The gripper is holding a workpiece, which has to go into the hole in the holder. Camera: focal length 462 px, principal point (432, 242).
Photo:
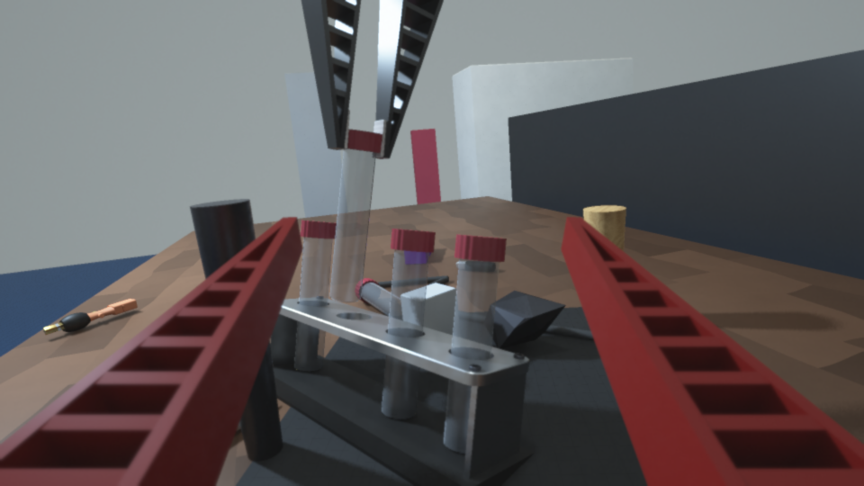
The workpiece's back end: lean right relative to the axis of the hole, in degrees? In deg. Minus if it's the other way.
1

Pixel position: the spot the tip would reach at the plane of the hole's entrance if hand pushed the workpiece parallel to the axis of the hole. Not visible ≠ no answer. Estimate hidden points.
(343, 315)

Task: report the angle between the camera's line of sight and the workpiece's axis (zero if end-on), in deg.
72°

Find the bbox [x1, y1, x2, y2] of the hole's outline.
[336, 312, 372, 320]

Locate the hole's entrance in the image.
(354, 316)

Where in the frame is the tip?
(345, 298)

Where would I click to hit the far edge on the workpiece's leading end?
(345, 294)

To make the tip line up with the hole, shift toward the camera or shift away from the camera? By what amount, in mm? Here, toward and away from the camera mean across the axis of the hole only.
Can't tell exactly from this view: probably between 8.0 mm toward and 5.0 mm away. I'd look again from closer, or from another side.

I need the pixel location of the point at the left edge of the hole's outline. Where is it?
(336, 315)

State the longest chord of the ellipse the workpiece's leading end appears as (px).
28 px

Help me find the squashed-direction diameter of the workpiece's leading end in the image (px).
8 px

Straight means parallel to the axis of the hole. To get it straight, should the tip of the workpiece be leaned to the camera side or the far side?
Lean it 8° to the camera side.

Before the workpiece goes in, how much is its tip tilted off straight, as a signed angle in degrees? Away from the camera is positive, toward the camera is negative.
+8°
